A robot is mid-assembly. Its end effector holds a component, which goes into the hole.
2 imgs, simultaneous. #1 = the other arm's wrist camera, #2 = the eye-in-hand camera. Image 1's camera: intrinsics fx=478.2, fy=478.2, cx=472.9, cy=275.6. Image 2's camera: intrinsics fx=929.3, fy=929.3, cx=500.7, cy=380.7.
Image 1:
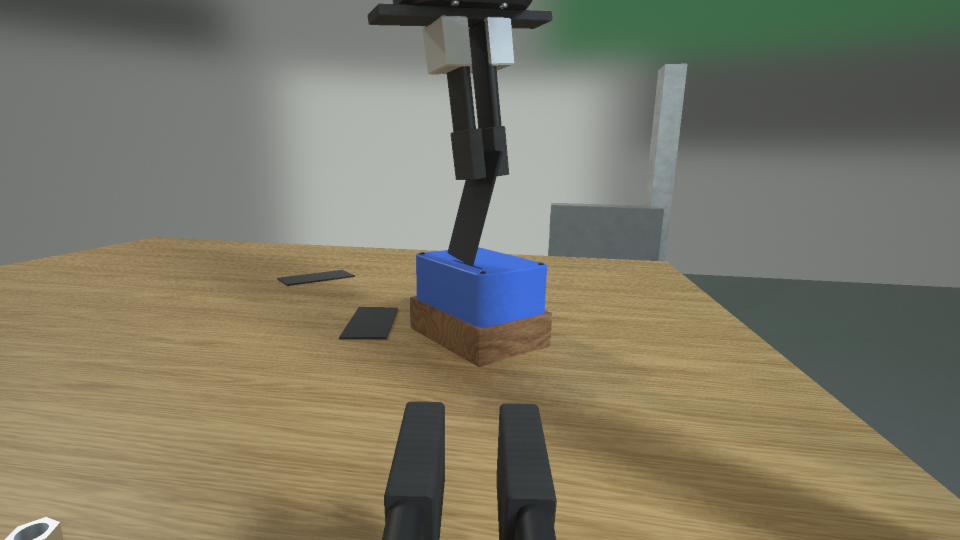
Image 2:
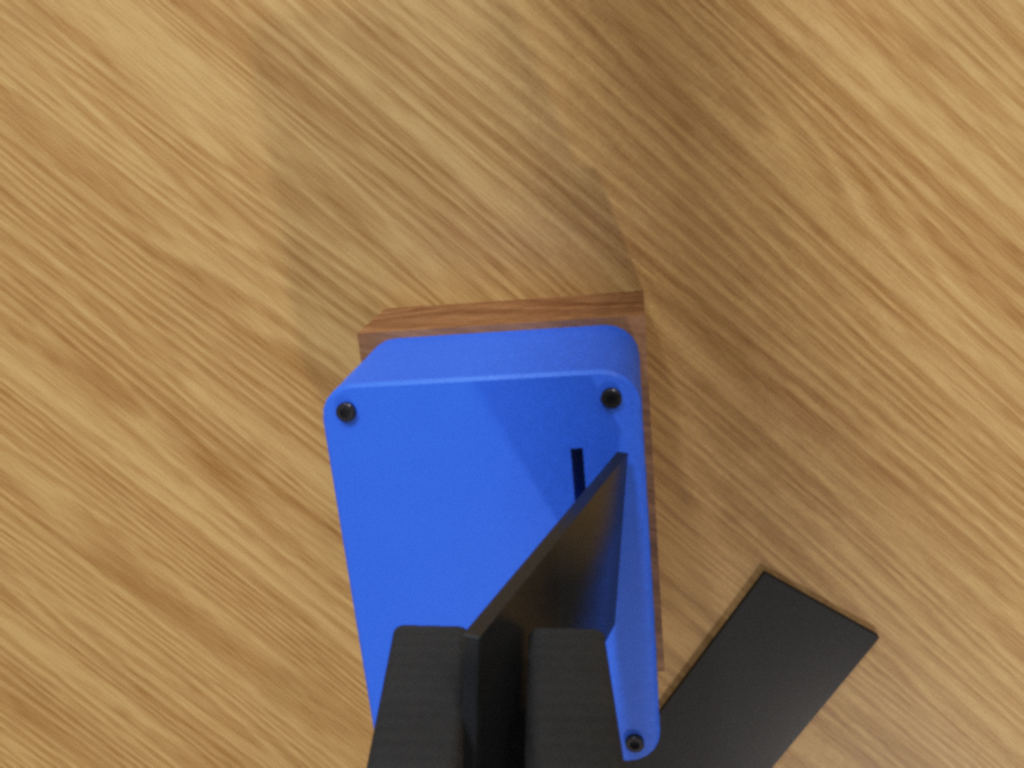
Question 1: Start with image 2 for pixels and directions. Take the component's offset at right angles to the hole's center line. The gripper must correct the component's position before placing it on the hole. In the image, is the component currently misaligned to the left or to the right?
To the right

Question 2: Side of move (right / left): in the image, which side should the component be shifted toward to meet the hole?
Left

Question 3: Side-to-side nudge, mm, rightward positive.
-6.6 mm

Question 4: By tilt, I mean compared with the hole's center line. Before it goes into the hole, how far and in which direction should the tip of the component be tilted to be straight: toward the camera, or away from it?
4° toward the camera

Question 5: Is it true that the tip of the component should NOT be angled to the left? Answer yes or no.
no

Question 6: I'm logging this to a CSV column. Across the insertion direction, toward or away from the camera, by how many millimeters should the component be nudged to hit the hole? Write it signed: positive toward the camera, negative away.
-1.1

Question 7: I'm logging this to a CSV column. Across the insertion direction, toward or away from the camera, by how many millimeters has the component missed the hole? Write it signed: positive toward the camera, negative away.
1.1

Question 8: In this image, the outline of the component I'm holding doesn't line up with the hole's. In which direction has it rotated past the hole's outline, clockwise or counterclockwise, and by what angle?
Clockwise, 7°.
